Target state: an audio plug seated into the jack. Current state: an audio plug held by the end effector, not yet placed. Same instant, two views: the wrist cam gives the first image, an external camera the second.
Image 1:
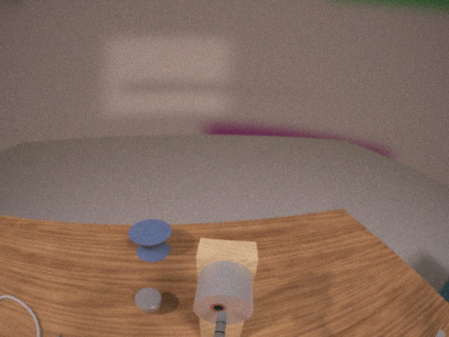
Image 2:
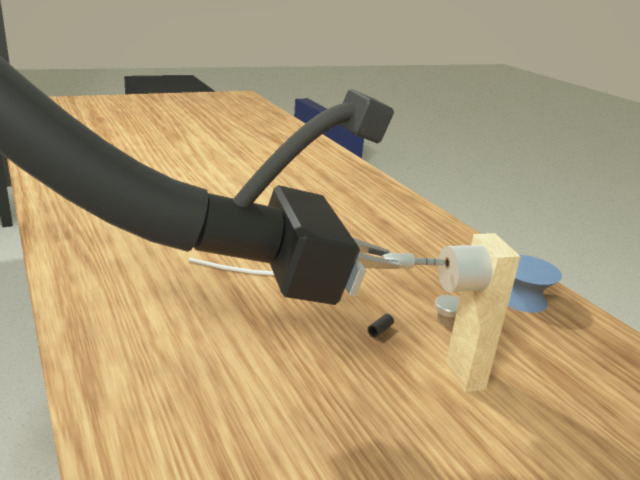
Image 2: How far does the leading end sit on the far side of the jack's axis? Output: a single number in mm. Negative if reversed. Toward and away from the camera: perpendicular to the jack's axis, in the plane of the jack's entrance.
-3.8
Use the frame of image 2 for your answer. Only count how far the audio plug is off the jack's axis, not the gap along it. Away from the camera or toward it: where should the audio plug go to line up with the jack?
Away from it
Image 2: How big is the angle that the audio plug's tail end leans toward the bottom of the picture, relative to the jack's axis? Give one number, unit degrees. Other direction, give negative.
-4
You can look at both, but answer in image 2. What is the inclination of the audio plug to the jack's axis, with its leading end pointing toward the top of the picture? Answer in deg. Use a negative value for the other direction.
-4
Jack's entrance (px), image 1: (218, 307)
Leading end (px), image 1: (222, 312)
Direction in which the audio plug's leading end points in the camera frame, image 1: [0.09, -0.27, 0.96]
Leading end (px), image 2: (443, 262)
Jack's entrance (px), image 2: (447, 263)
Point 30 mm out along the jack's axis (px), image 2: (415, 264)
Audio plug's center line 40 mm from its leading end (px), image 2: (401, 260)
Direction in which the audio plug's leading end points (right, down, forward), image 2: [0.97, 0.04, 0.24]
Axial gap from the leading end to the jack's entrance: 5.4 mm
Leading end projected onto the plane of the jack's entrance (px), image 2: (449, 261)
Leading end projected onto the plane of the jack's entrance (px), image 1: (222, 306)
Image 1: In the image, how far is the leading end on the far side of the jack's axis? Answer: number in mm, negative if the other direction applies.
-2.7
